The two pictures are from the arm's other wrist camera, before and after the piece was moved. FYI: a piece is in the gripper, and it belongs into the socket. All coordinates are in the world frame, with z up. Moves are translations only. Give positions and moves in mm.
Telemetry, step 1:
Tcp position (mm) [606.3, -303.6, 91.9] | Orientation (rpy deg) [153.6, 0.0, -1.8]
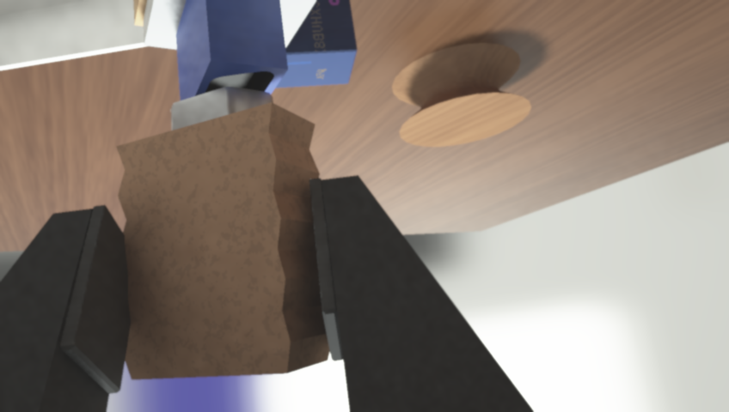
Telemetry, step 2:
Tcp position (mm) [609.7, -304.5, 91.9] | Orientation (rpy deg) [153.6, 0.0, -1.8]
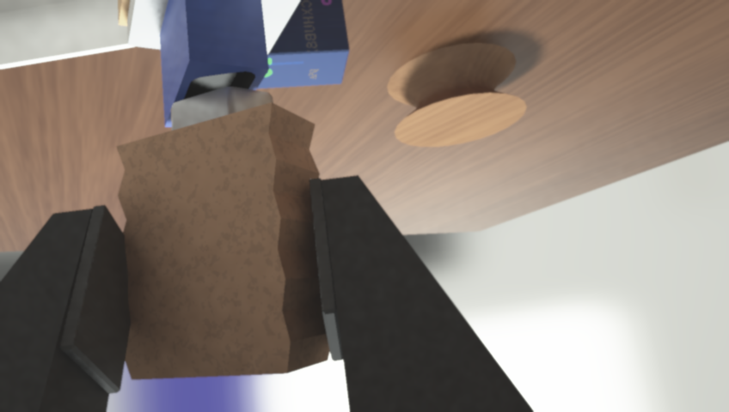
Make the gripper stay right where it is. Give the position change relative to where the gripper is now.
[0.0, 0.0, 0.0]
